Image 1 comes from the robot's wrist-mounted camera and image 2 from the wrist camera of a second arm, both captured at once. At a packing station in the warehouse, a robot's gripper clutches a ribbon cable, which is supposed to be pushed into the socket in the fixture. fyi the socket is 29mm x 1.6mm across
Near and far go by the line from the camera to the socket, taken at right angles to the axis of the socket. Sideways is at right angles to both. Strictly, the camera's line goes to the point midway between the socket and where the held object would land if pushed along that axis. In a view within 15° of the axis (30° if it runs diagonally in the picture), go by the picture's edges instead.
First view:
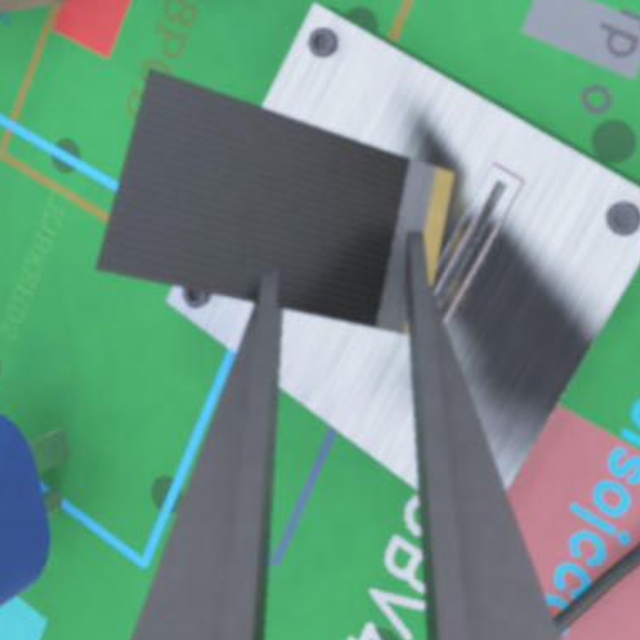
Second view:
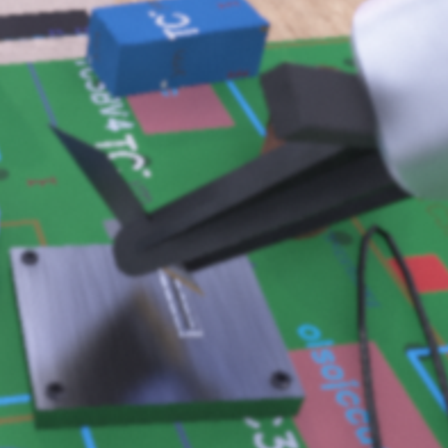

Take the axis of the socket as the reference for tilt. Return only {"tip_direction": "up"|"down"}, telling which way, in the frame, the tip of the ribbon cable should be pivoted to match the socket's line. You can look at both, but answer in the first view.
{"tip_direction": "up"}
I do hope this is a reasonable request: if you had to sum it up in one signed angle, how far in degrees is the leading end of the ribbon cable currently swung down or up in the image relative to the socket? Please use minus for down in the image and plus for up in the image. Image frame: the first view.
-29°
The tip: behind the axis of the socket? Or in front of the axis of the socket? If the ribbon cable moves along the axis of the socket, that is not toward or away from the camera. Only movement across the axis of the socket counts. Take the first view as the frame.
behind
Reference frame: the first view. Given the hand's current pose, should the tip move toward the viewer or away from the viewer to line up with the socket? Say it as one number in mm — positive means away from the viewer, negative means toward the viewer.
-2
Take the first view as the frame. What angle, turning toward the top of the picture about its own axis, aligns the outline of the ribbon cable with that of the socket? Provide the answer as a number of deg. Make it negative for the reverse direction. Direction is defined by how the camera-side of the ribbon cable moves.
-27
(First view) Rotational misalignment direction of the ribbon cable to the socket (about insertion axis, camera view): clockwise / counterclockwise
counterclockwise
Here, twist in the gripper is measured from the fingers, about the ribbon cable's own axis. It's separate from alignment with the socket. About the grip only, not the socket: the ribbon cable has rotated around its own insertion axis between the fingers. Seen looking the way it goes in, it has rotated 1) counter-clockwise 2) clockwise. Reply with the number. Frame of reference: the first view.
2
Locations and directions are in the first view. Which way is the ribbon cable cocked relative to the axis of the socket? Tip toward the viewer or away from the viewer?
toward
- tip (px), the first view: [437, 254]
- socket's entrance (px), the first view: [461, 255]
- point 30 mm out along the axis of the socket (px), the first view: [403, 285]
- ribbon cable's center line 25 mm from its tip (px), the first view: [320, 221]
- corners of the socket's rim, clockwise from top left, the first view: [497, 180], [505, 185], [426, 328], [419, 323]
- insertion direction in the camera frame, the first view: [0.38, 0.03, 0.92]
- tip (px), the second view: [173, 276]
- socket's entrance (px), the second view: [178, 293]
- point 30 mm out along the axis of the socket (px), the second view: [197, 211]
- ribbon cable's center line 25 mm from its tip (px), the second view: [135, 221]
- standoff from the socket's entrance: 7 mm
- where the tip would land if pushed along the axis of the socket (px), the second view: [169, 294]
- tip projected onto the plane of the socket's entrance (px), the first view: [449, 248]
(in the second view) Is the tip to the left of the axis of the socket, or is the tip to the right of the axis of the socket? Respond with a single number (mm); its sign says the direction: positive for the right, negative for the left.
-2
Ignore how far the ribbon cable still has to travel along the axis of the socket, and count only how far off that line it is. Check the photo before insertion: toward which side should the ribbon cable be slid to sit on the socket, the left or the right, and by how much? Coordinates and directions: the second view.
The right, 2 mm
